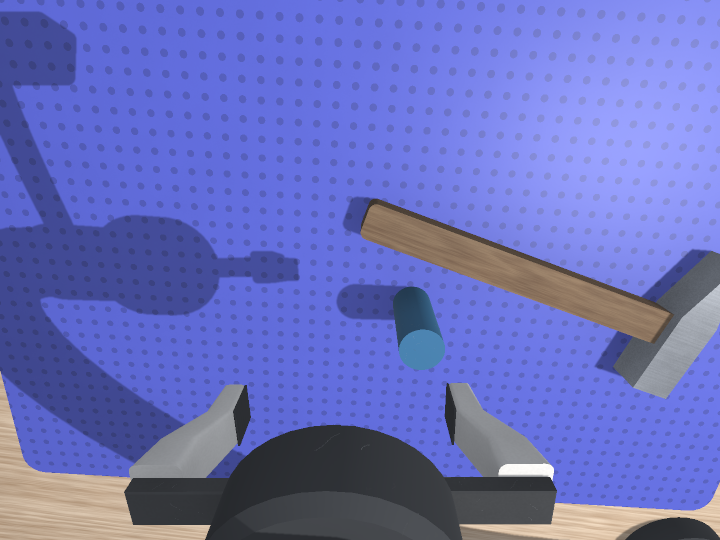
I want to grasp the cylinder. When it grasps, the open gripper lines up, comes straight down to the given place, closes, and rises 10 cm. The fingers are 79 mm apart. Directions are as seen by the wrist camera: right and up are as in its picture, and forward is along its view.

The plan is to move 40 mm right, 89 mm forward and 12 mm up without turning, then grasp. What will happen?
It's held firmly, and lifts cleanly.

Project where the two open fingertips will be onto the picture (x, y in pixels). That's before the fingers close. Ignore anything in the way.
(351, 337) and (482, 335)

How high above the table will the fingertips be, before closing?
50 mm
